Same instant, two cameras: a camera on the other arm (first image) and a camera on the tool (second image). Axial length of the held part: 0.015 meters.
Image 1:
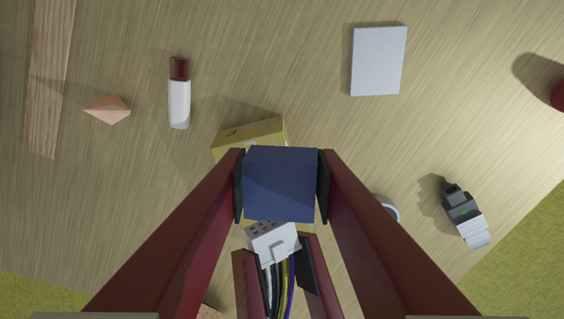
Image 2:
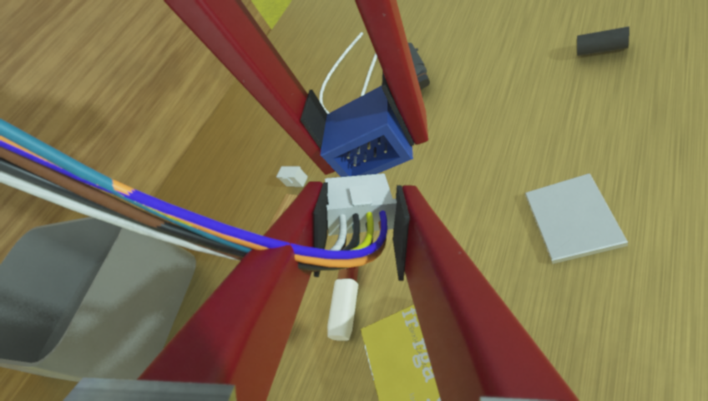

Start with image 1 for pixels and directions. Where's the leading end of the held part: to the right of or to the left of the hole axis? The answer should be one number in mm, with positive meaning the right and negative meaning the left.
-6
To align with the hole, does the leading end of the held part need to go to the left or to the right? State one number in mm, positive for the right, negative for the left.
6
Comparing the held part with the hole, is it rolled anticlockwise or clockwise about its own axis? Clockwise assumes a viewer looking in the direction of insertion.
clockwise
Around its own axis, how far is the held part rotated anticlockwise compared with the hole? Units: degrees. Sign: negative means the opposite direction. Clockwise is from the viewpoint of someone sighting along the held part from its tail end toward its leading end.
-34
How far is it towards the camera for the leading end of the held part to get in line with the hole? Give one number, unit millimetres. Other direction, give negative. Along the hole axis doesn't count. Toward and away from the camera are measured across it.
4
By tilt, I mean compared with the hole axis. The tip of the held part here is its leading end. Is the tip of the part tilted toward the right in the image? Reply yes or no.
no
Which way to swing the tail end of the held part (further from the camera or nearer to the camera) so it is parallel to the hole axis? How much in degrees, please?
0 degrees
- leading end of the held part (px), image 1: x=267, y=224
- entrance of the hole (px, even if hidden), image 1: x=281, y=209
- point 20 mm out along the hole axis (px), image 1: x=280, y=249
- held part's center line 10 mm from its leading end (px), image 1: x=272, y=243
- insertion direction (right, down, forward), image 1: [0.01, -0.92, -0.38]
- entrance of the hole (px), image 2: x=366, y=157
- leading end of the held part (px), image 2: x=354, y=188
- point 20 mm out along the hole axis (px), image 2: x=364, y=201
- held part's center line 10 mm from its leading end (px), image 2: x=359, y=208
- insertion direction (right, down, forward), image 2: [0.05, -0.75, 0.66]
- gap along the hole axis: 9 mm
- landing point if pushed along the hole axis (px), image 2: x=356, y=169
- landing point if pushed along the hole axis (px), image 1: x=267, y=205
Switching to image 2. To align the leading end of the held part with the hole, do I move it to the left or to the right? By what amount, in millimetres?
3 mm right
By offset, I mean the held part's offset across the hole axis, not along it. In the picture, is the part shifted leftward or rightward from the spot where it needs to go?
It's shifted leftward.
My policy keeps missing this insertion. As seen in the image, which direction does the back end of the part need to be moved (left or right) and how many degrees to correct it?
Left, 11 degrees
